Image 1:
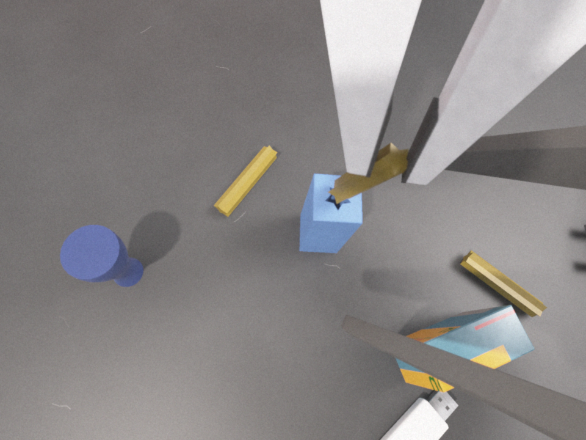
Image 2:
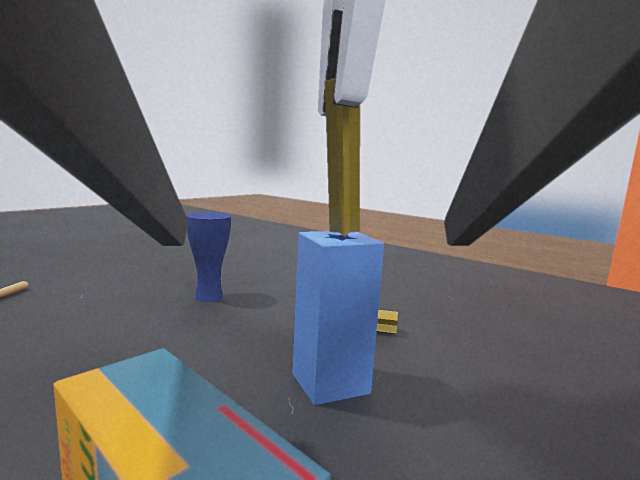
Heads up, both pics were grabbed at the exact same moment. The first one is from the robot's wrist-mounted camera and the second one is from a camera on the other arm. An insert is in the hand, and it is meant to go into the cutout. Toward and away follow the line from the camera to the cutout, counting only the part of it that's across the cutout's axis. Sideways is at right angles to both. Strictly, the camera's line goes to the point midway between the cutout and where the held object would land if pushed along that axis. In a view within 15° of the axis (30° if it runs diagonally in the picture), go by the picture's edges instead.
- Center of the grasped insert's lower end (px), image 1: (339, 191)
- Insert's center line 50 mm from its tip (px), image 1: (396, 159)
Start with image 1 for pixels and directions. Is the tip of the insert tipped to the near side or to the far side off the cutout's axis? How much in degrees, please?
Far side, 5°
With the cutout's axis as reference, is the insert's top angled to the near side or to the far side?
Near side
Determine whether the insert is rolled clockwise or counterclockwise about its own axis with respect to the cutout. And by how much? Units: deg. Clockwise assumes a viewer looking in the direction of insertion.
Clockwise, 10°
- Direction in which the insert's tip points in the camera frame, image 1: [-0.25, 0.14, 0.96]
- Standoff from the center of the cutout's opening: 2.6 mm
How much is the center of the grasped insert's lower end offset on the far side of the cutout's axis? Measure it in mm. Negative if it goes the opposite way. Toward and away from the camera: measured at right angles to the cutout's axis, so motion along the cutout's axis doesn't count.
1.6
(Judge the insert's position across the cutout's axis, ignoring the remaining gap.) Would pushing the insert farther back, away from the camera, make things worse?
Yes
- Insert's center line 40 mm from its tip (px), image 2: (343, 115)
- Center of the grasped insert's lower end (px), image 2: (344, 229)
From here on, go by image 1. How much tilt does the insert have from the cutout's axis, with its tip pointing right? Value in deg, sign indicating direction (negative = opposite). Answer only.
-13
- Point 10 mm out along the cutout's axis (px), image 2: (341, 209)
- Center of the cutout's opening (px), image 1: (337, 197)
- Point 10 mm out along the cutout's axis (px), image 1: (342, 189)
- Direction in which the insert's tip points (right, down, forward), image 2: [0.04, 0.90, 0.43]
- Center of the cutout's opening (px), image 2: (339, 237)
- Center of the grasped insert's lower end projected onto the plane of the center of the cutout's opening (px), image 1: (338, 194)
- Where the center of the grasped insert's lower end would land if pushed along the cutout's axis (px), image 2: (344, 236)
